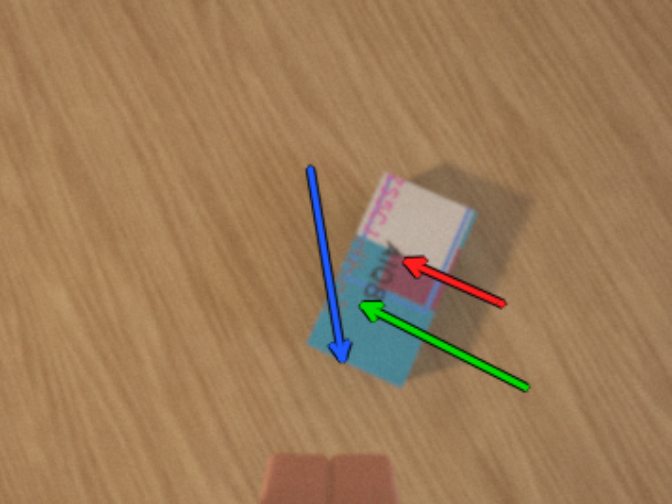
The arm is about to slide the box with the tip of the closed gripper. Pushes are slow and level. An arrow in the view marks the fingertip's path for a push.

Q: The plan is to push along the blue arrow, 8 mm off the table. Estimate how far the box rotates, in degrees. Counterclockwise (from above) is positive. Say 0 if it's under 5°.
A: 29
